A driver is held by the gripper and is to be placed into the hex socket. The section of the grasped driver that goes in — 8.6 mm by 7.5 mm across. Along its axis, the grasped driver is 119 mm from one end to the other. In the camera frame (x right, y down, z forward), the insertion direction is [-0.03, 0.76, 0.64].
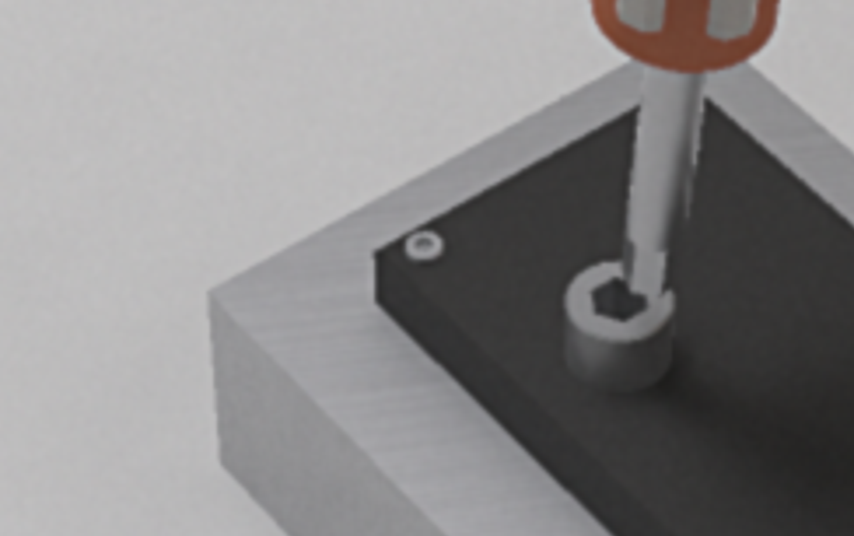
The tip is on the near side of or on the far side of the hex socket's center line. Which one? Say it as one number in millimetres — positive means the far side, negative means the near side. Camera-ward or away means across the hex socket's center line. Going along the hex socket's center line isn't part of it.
-4.9

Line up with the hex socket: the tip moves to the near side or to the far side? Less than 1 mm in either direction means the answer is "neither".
Far side

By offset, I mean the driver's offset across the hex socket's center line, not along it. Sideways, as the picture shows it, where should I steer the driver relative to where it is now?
Further left

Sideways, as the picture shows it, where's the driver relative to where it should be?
Too far right

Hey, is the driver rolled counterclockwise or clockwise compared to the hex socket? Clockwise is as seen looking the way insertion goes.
Counterclockwise

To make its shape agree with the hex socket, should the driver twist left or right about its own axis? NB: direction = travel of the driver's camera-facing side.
Left

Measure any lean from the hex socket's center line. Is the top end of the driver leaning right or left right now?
Right

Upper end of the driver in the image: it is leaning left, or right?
right
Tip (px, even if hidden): (650,278)
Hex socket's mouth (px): (619,299)
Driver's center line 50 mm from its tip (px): (682,24)
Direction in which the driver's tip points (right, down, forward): [-0.10, 0.76, 0.64]
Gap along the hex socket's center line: 9.8 mm
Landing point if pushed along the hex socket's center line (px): (649,325)
